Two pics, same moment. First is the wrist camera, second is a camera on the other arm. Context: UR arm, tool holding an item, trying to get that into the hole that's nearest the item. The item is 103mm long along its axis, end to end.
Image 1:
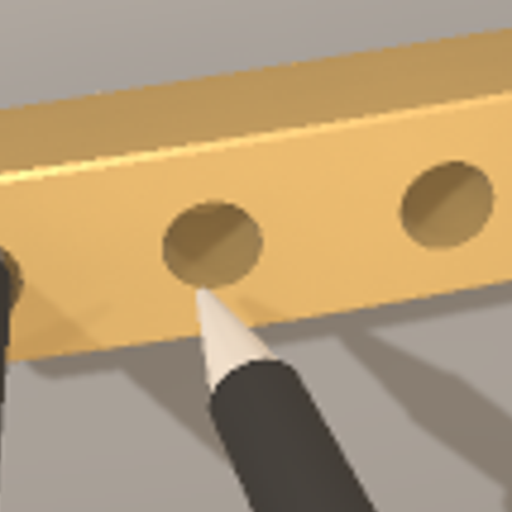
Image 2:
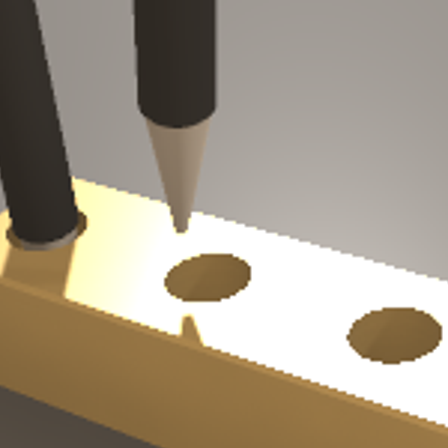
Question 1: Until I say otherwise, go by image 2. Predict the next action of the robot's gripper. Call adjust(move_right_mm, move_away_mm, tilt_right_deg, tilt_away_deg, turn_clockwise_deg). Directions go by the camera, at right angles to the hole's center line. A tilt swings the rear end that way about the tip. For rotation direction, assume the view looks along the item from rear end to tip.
adjust(3.5, -0.3, -6, 8, 0)
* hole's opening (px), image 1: (212, 246)
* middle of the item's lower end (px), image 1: (203, 294)
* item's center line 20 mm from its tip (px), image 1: (240, 367)
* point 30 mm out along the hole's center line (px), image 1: (235, 352)
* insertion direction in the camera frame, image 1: [0.01, -0.37, 0.93]
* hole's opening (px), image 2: (208, 277)
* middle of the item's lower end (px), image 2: (181, 230)
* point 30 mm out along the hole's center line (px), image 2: (186, 132)
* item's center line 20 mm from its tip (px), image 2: (178, 139)
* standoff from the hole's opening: 10.6 mm
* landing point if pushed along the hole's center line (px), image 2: (189, 279)
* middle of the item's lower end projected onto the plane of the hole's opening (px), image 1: (196, 259)
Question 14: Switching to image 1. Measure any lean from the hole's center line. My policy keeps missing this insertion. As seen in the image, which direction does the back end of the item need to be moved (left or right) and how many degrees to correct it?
Left, 9 degrees
